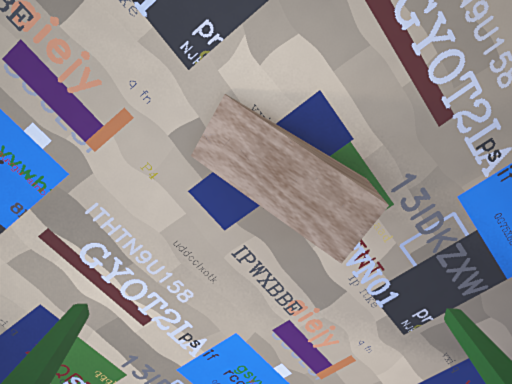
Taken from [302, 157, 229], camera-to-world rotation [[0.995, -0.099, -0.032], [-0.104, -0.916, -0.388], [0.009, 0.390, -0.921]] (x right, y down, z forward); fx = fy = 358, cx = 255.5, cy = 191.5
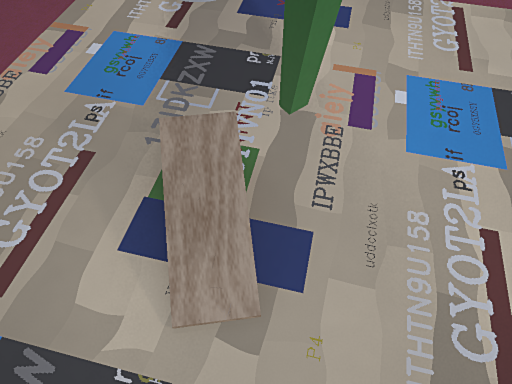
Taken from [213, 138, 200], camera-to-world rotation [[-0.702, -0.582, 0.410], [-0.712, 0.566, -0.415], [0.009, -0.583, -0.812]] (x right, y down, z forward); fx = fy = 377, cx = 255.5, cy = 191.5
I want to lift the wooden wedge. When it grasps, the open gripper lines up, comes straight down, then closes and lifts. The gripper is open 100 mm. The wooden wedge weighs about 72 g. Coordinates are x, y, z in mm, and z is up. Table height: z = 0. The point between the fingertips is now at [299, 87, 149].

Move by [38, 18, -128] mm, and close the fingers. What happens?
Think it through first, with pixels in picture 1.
Open fingertips: [236, 126] and [406, 130]
Their height above the table: 21 mm
Way in: clear.
Between the pads: nothing. They close 5 mm short of it.
Answer: The fingers miss it, and close on air.

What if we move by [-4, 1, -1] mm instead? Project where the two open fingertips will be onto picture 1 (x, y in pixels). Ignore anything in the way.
[74, 302] and [428, 307]
